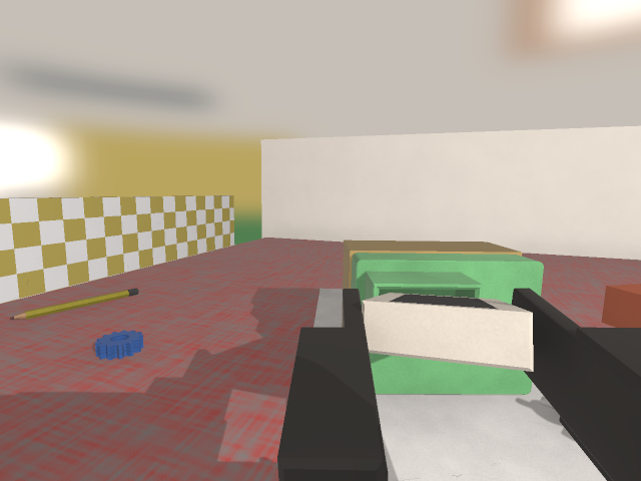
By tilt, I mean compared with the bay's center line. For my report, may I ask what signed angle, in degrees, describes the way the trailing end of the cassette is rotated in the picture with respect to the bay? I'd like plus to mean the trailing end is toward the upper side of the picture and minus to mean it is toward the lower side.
+13.2°
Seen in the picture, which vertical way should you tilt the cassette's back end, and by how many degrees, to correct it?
Down, 13.2°
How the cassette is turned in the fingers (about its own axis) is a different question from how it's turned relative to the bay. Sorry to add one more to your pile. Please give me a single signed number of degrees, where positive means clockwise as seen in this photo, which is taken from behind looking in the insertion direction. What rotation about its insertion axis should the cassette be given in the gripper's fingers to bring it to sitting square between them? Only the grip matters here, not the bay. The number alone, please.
-3.1
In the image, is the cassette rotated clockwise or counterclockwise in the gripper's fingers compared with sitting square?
clockwise
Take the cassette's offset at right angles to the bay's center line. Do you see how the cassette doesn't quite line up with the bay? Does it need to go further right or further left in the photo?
It needs to go further left.
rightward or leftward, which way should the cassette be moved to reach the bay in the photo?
leftward
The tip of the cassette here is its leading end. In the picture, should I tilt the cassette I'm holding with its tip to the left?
Yes
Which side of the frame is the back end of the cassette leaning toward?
Left
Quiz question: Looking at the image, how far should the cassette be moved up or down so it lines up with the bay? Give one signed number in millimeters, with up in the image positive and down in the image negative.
-2.7 mm
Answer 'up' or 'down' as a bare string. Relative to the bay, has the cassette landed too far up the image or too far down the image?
up
